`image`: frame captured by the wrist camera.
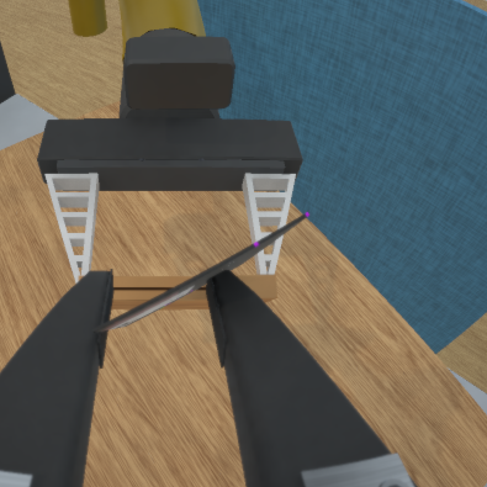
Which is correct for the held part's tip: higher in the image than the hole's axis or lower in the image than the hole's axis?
Lower

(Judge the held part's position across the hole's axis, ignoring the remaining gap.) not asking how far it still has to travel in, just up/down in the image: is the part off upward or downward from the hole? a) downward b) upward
a

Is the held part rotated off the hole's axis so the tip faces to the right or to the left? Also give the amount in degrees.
Right, 1.0°

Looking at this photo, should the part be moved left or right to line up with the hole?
It should be moved left.

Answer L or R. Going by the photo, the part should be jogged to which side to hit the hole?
L

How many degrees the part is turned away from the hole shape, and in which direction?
27.7° counterclockwise

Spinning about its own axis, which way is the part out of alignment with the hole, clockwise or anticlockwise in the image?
It's out anticlockwise.

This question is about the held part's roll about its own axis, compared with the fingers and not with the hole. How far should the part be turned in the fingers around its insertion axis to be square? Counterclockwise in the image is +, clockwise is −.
-27.7°

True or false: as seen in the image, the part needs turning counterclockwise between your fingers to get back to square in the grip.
False

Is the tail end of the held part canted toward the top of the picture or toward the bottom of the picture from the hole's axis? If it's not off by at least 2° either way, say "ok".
Down

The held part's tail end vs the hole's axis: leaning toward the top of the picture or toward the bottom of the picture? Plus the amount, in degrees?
Down, 3.3°

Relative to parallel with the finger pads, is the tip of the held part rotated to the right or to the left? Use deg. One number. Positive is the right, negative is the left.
1.0
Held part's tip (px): [184, 295]
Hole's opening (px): [177, 288]
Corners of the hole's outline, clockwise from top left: [114, 287], [239, 286], [239, 289], [114, 290]
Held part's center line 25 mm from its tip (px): [188, 291]
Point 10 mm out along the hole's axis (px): [178, 285]
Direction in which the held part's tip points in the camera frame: [0.02, 0.28, 0.96]
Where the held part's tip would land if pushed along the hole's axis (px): [183, 295]
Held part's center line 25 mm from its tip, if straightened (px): [189, 287]
